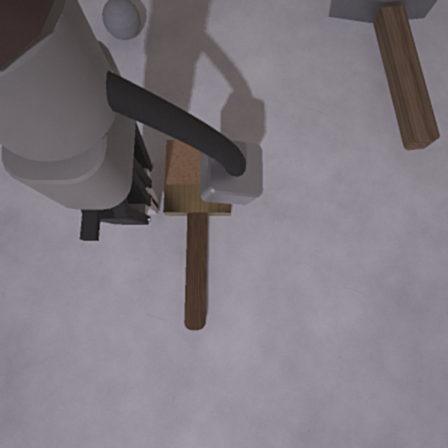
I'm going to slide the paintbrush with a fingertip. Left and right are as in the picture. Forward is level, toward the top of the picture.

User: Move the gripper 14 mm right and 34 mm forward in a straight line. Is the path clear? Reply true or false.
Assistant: false
